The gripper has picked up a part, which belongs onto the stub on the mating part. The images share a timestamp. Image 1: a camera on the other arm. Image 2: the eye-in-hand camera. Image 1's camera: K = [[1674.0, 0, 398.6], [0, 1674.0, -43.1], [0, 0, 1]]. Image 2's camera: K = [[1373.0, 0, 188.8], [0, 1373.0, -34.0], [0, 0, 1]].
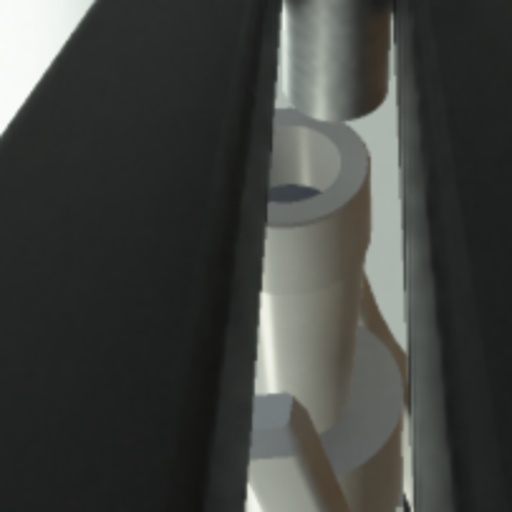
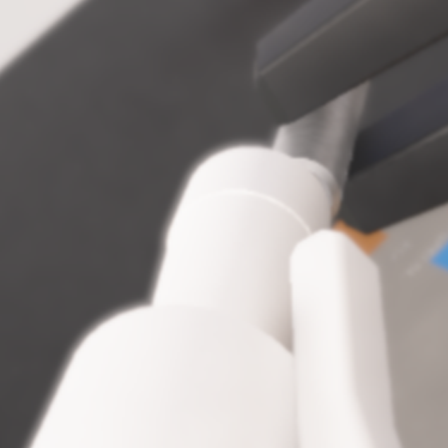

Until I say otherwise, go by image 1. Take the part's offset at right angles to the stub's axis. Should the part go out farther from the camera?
No

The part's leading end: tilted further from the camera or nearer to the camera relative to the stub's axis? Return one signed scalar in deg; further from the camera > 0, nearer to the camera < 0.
0

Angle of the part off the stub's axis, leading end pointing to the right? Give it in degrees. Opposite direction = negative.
-1

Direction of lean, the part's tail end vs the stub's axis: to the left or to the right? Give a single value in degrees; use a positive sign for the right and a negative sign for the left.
1

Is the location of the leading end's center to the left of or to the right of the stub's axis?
Left

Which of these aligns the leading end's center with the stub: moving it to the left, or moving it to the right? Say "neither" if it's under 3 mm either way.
Right
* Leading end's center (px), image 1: (286, 163)
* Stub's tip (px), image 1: (336, 93)
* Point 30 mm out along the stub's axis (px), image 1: (332, 332)
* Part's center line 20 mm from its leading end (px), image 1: (293, 317)
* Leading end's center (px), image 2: (257, 210)
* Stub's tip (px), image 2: (298, 198)
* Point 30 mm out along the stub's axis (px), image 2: (246, 370)
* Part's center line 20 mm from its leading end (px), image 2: (219, 332)
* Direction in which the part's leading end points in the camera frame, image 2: [0.21, -0.35, 0.91]
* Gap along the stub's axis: 9 mm
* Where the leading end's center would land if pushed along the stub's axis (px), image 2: (272, 169)
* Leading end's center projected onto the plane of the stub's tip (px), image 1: (286, 86)
